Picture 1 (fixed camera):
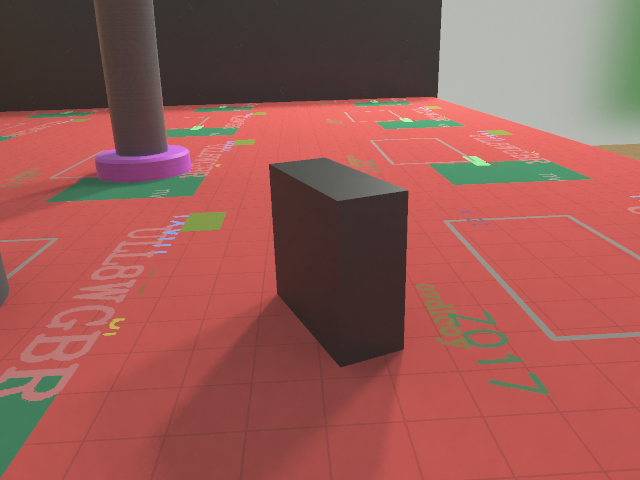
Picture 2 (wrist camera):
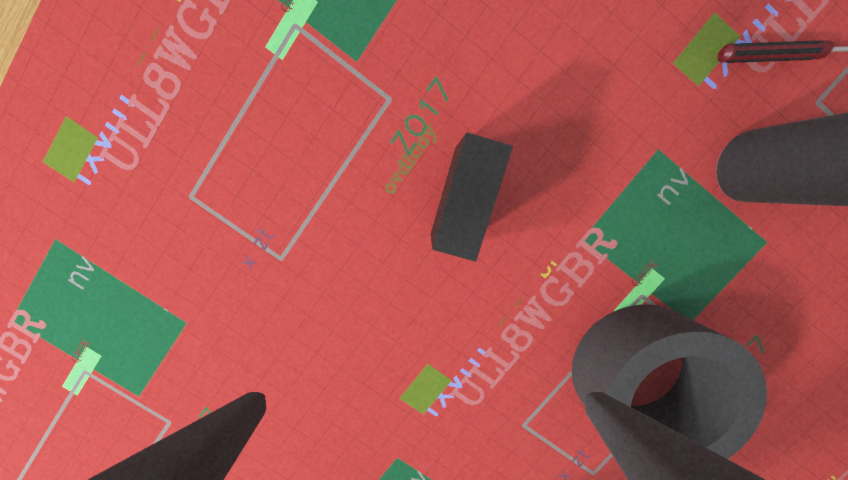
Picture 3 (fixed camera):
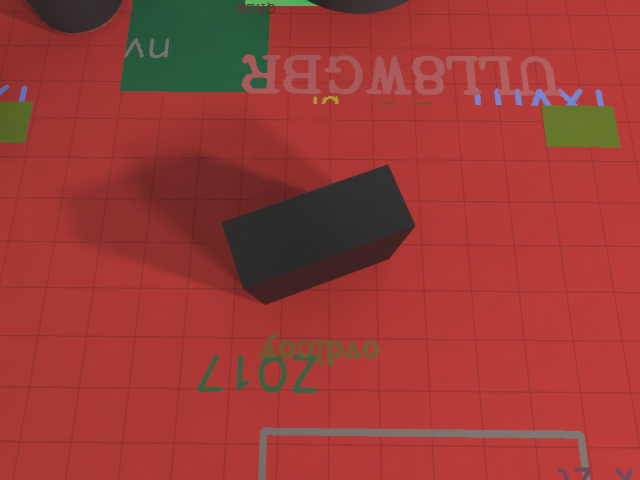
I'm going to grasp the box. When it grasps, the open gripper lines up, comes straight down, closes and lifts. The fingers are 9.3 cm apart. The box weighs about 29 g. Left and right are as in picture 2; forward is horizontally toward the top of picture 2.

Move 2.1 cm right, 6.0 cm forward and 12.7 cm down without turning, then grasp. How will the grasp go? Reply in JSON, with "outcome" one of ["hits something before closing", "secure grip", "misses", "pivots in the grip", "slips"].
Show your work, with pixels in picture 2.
Open fingertips: (387, 191) and (525, 190)
Their height above the table: 3.0 cm
Way in: clear.
The fingers overlap it by 3.2 cm from their tips.
Width at the pads: 2.9 cm
Once gripped, the pads press on it about 10° from head-on.
Weight: about 29 g
Center of mass: (464, 197), 0.5 cm horizontally from the middle of where it's gripped
The pads can hold that.
Answer: {"outcome": "secure grip"}
